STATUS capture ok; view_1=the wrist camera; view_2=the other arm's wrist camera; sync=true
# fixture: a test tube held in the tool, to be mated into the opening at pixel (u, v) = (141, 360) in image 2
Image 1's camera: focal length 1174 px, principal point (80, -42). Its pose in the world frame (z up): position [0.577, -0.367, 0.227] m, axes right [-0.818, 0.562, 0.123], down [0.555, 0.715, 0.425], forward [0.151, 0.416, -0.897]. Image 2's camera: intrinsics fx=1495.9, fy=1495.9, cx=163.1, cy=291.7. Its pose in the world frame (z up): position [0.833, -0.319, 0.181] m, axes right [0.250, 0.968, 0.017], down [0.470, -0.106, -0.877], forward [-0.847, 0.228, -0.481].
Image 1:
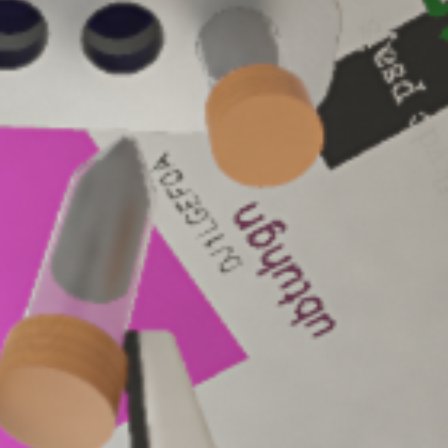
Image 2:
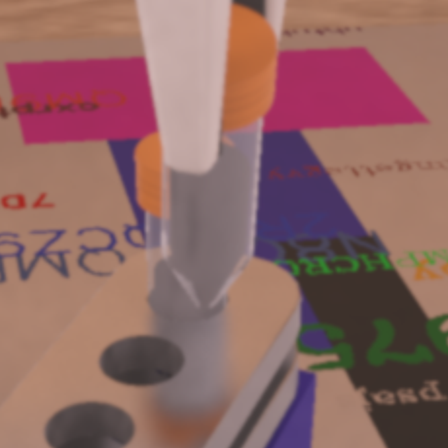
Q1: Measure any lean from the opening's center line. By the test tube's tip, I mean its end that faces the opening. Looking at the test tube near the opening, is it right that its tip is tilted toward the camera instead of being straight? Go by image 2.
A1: No
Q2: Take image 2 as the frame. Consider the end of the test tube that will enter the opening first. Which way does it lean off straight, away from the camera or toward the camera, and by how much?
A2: Away from the camera, 16°
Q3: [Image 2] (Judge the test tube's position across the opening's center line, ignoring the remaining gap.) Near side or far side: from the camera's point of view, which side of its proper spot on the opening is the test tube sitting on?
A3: Near side
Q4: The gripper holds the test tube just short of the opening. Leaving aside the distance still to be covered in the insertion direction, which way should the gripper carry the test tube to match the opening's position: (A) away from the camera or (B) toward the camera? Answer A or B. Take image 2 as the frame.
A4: A
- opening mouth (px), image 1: (122, 39)
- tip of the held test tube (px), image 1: (128, 142)
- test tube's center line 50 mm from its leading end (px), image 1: (62, 371)
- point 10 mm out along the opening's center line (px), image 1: (126, 66)
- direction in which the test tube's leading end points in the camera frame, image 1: [0.22, -0.51, 0.83]
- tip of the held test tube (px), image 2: (205, 300)
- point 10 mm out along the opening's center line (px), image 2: (139, 314)
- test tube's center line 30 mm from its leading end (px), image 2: (210, 175)
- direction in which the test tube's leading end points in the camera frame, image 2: [0.00, 0.65, 0.76]
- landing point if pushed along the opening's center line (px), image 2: (206, 372)
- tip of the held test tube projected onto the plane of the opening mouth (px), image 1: (123, 95)
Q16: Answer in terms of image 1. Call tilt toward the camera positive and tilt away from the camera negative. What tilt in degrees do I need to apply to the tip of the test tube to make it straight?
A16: -5°
